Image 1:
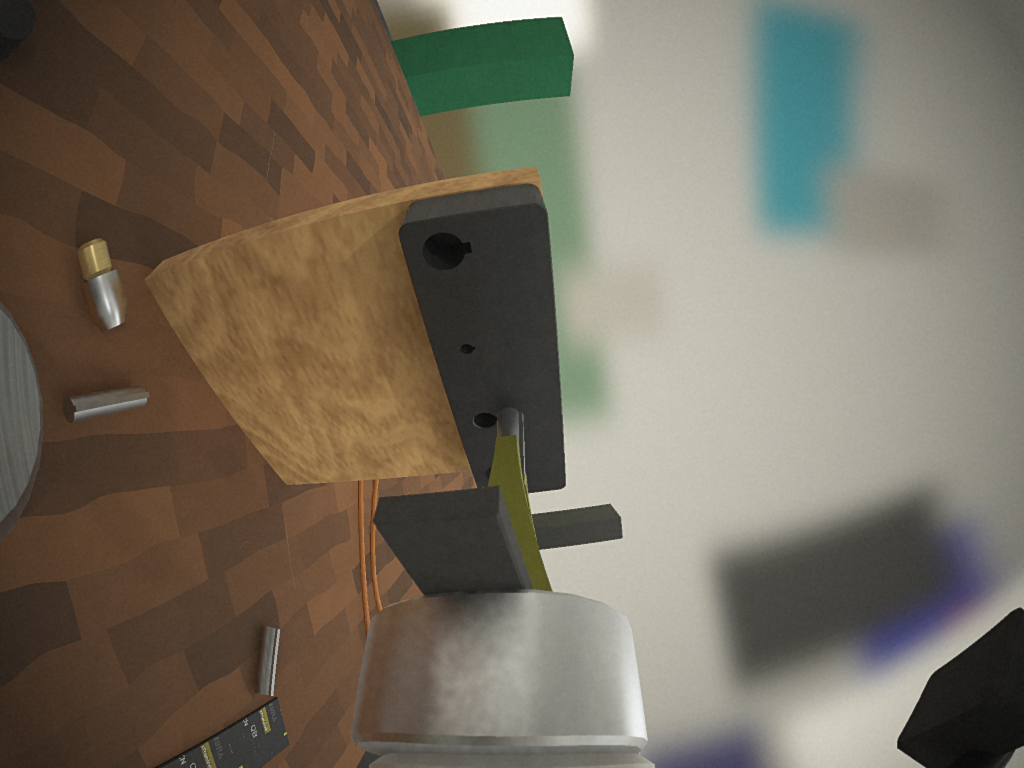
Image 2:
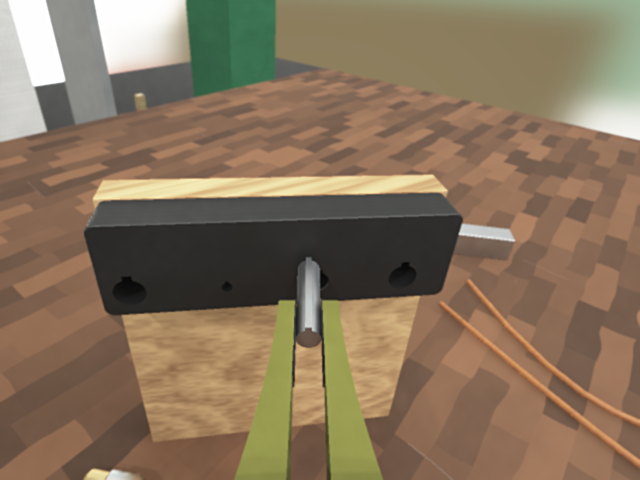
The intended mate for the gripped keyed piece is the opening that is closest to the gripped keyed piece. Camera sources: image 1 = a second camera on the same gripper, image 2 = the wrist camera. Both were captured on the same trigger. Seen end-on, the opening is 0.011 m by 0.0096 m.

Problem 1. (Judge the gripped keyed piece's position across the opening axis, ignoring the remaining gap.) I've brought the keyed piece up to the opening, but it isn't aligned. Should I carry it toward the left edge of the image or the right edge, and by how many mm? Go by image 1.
The left edge, 9.9 mm
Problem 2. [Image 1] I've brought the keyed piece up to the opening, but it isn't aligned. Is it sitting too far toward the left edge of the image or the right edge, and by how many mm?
The right edge, 9.9 mm
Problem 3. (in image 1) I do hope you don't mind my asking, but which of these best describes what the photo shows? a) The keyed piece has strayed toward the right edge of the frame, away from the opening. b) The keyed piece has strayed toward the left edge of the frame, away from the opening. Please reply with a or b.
a
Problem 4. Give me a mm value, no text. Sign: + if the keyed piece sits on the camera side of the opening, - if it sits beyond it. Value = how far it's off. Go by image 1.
6.5
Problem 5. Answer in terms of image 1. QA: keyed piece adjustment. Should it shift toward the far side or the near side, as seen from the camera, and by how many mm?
Far side, 6.5 mm
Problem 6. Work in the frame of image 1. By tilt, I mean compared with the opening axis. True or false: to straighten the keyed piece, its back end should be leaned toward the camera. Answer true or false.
false
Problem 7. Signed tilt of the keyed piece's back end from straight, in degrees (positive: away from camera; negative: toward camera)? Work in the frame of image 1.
-8.6°
